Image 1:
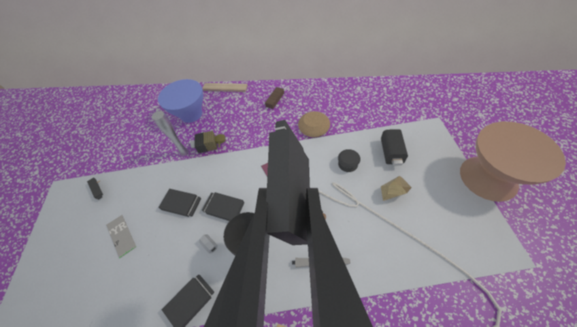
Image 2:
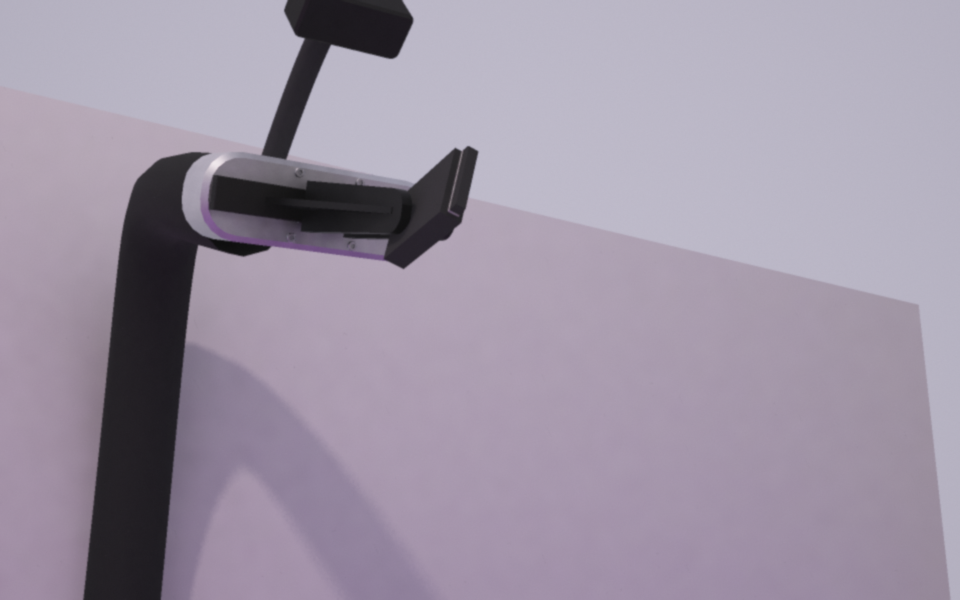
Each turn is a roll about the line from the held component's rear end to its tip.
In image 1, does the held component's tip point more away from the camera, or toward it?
Away

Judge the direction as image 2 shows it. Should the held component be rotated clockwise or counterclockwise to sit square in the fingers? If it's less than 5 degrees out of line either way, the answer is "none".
Counterclockwise

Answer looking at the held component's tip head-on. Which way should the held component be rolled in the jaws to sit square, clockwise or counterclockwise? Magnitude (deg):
Counterclockwise, 20 degrees

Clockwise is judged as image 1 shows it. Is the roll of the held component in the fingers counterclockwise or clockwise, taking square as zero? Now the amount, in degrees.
Counterclockwise, 20 degrees
